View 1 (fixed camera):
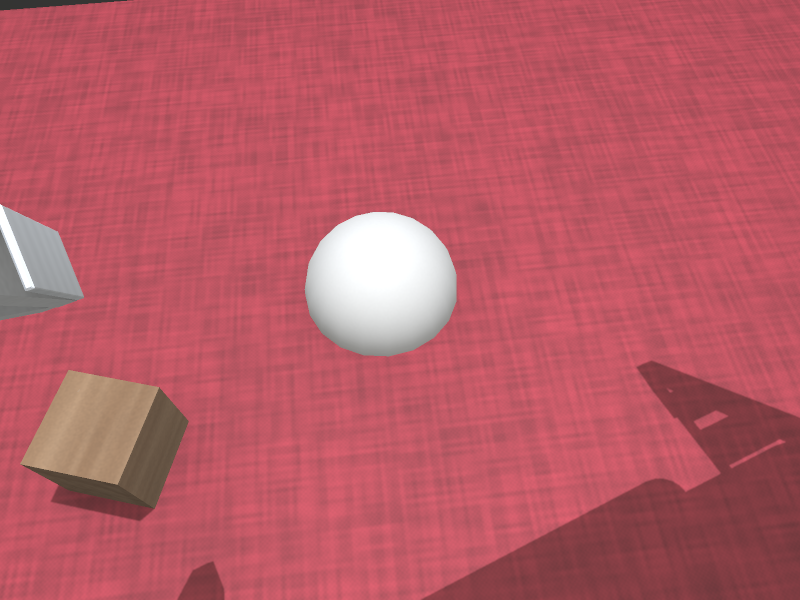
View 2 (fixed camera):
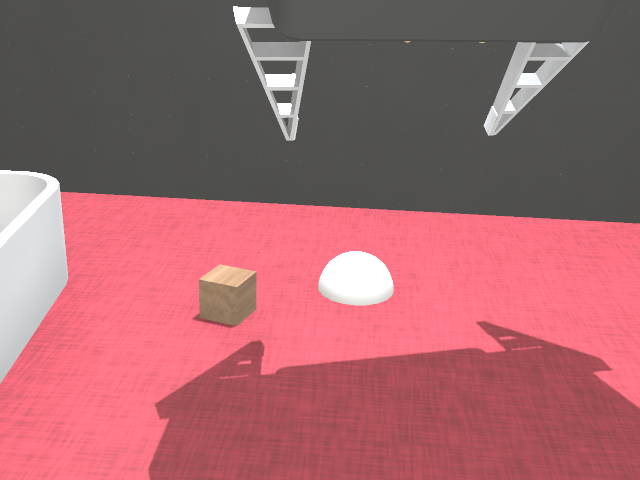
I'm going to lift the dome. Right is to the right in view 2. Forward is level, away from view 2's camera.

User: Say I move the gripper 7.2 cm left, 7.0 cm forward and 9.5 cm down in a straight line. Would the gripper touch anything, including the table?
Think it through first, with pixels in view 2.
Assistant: Path of the gripper's tip: (392, 132) to (263, 248)
Height above the table: 11.1 cm to 1.7 cm
Nothing is in the way.
Answer: No
